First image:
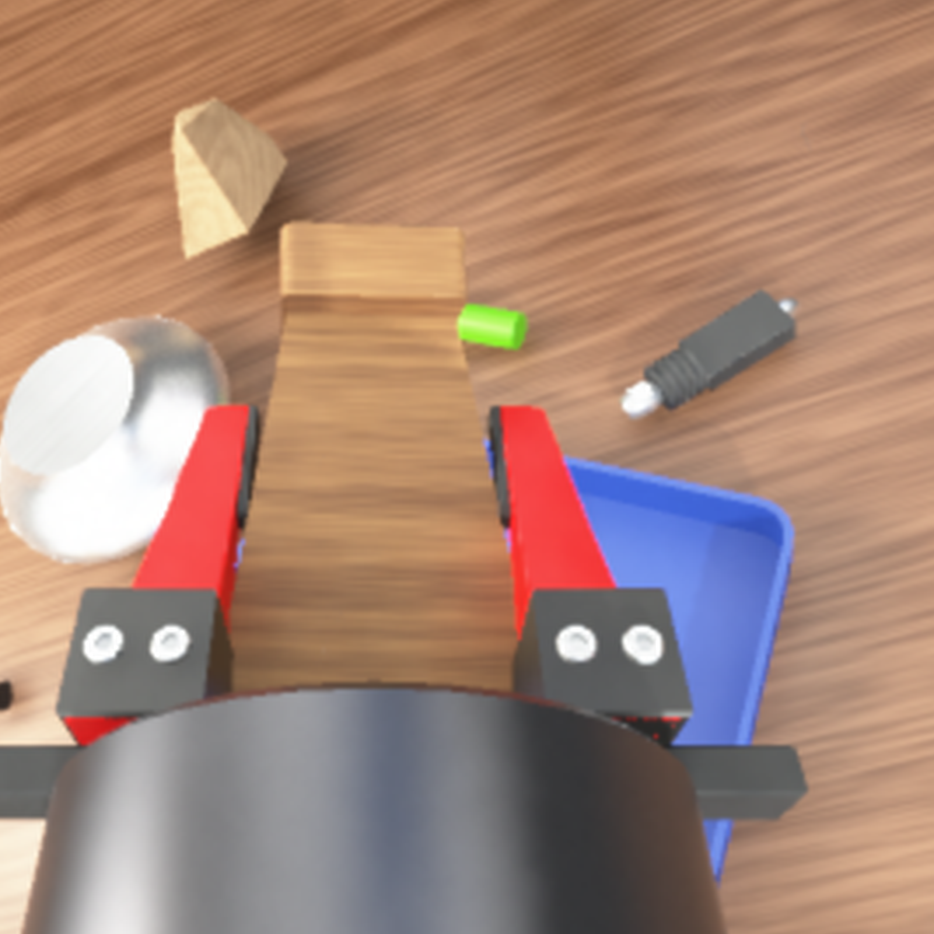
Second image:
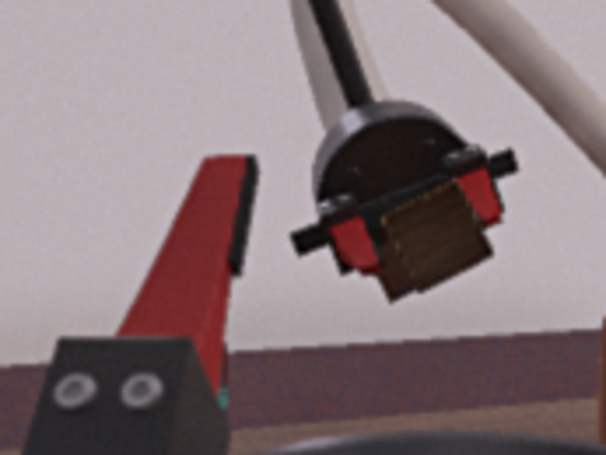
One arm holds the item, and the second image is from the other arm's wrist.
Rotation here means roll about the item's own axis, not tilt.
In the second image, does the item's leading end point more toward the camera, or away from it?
Toward
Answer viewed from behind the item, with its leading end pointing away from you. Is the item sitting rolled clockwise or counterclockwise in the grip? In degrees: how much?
Clockwise, 5°
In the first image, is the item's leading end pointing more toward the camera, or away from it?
Away
